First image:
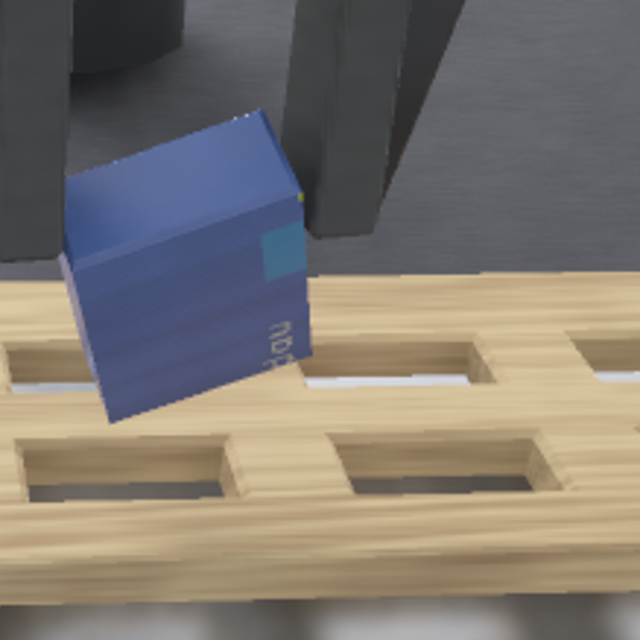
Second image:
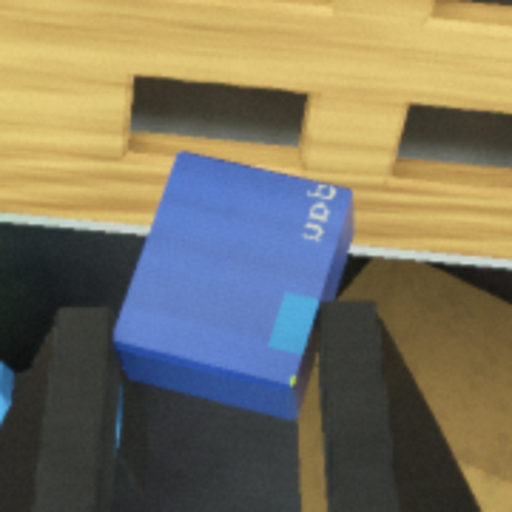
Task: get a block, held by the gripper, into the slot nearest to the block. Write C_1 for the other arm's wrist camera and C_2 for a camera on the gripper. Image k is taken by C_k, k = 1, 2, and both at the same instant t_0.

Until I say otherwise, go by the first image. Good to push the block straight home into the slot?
Not yet. Tilt the block's rear end 9° to the right and 28° further from the camera, pivoting on its leading end. Roll it 8° clockwise, as seen from its rear end. Shift the block 5.1 mm to the left and 1.8 mm nearer to the camera. Then slide it straight in.

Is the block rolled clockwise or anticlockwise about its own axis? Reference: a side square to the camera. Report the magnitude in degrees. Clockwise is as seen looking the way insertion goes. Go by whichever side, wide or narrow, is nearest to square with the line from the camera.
Anticlockwise, 10°
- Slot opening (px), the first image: (129, 467)
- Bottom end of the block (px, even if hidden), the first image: (195, 354)
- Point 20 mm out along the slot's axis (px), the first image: (144, 268)
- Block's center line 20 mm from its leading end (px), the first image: (171, 209)
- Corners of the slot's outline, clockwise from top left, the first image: (21, 442), (224, 438), (243, 493), (30, 498)
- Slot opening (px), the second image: (218, 127)
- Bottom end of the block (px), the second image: (269, 188)
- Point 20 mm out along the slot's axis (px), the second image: (217, 244)
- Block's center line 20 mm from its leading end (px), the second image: (213, 359)
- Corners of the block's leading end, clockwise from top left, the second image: (185, 151), (349, 187), (350, 225), (194, 189)
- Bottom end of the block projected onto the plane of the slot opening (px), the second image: (267, 126)
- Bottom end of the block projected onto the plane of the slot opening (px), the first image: (184, 461)

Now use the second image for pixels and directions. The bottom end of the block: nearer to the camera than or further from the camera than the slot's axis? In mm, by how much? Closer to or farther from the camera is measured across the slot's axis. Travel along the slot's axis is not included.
Nearer, 0.1 mm
